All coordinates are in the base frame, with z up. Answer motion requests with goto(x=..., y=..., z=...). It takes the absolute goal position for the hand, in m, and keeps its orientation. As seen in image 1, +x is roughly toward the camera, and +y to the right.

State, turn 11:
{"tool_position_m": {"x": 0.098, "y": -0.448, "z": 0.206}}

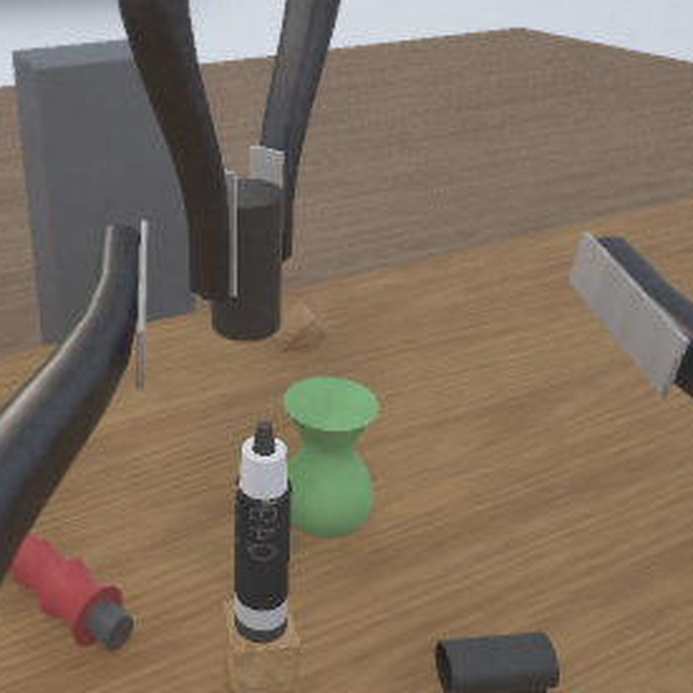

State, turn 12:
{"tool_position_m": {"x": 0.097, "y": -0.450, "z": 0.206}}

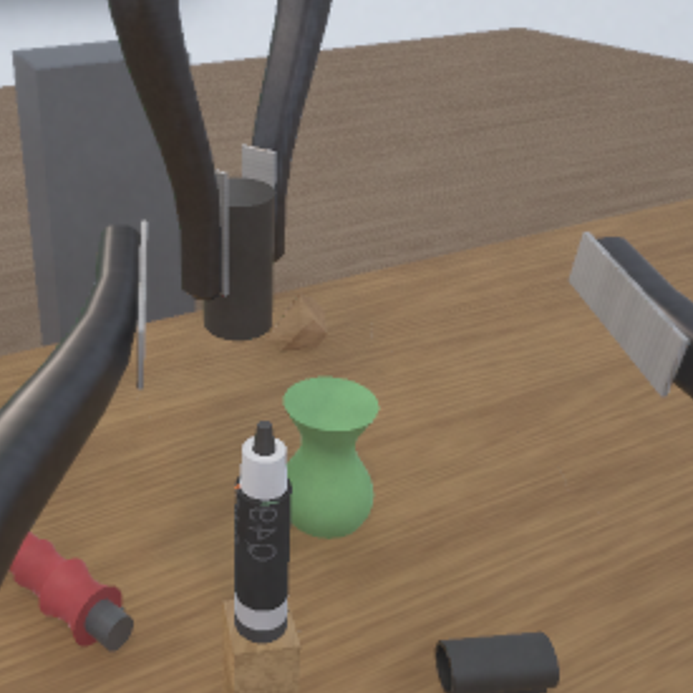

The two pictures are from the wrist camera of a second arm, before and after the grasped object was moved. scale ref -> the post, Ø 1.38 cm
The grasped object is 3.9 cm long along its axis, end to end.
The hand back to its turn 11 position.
goto(x=0.098, y=-0.448, z=0.206)
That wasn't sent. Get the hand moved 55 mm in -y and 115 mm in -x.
goto(x=-0.018, y=-0.505, z=0.206)
